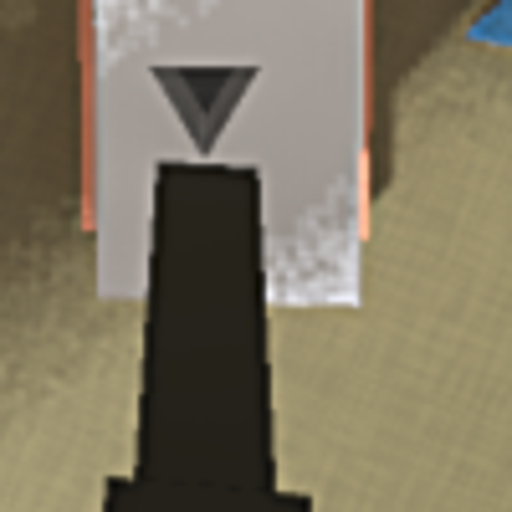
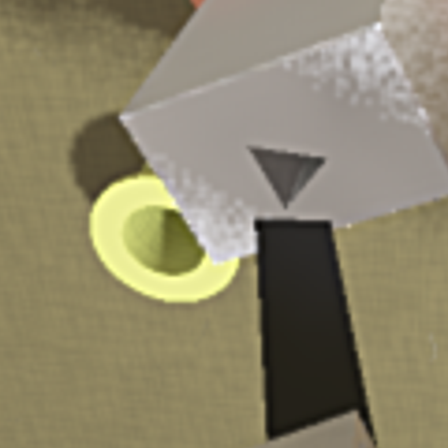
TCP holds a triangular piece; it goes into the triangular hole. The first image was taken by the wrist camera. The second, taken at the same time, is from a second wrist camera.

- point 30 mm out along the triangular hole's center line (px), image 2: [231, 310]
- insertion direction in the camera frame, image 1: [0.13, -0.12, 0.98]
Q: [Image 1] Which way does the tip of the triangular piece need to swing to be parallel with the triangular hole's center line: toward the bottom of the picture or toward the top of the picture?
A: down
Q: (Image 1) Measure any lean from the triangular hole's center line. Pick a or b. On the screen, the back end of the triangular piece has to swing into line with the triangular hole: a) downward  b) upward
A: b
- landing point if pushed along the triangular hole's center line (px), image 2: [317, 160]
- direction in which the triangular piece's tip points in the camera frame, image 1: [0.12, -0.45, 0.88]
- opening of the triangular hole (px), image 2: [286, 171]
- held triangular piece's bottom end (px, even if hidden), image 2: [290, 236]
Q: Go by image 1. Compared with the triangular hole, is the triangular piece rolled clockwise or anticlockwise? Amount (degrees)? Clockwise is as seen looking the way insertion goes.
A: clockwise, 3°
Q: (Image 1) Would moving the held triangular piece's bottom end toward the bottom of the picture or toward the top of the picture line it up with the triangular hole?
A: up
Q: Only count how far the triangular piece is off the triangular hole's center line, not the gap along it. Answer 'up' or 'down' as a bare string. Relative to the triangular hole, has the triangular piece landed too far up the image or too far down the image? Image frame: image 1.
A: down
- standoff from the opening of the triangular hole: 18.0 mm
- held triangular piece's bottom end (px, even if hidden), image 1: [206, 184]
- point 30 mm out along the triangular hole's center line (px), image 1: [202, 157]
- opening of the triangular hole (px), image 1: [204, 98]
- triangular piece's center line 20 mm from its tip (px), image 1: [204, 306]
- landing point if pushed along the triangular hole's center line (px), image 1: [206, 145]
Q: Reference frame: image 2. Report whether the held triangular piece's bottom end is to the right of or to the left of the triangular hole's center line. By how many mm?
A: right, 4.0 mm
